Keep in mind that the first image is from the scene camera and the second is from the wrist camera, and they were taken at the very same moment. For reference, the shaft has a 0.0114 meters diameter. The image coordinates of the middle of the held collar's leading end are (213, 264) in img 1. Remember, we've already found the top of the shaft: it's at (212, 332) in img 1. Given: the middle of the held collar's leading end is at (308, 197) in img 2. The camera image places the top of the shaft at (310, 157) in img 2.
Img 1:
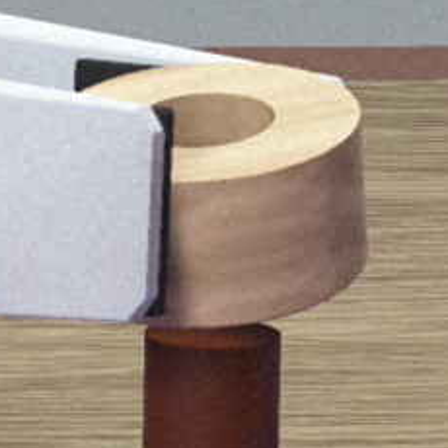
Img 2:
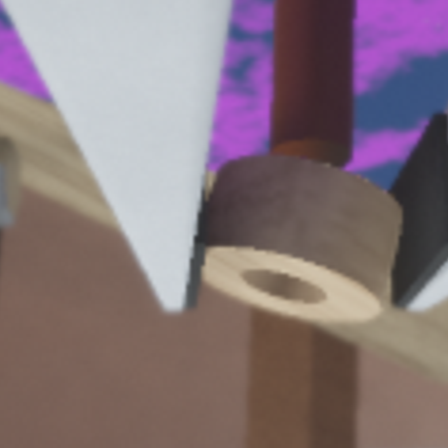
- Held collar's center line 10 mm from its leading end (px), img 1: (205, 152)
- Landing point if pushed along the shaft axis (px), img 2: (309, 156)
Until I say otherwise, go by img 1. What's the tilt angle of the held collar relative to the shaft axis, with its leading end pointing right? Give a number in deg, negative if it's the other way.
5
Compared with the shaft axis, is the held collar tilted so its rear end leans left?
Yes
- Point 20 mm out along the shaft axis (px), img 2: (306, 299)
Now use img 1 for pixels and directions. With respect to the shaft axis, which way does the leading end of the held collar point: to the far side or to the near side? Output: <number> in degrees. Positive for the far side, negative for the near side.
12
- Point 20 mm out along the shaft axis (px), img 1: (217, 95)
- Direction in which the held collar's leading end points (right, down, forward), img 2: [0.29, -0.93, 0.21]
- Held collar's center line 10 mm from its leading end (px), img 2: (289, 266)
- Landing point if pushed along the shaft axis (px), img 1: (211, 332)
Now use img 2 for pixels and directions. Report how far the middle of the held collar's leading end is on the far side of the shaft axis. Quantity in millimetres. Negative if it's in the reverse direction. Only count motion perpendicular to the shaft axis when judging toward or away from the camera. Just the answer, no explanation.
0
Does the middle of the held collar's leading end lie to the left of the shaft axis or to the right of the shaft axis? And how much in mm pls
0 mm
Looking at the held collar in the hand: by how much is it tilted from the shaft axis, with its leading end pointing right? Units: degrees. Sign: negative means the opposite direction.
13
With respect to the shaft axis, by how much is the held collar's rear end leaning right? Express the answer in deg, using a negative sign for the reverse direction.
-13
